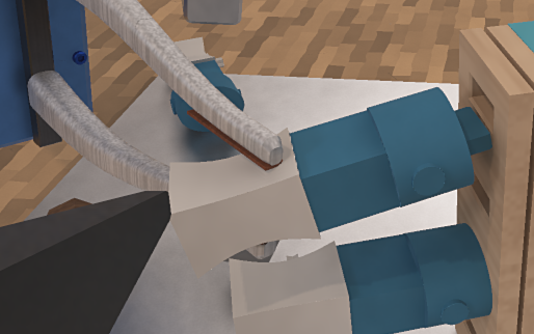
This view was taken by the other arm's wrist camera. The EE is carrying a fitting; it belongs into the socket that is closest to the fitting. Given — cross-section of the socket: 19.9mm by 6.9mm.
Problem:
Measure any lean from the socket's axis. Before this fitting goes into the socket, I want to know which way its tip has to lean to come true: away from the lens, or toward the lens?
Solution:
Away from the lens
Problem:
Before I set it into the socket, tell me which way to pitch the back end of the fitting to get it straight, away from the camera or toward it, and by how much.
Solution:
Toward the camera by 4°
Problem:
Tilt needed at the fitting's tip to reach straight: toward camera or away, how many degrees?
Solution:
Away, 4°
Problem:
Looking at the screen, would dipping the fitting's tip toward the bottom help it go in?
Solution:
Yes
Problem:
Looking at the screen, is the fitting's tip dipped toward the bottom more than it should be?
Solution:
No
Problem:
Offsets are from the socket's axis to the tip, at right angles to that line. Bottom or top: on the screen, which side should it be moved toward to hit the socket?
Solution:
top
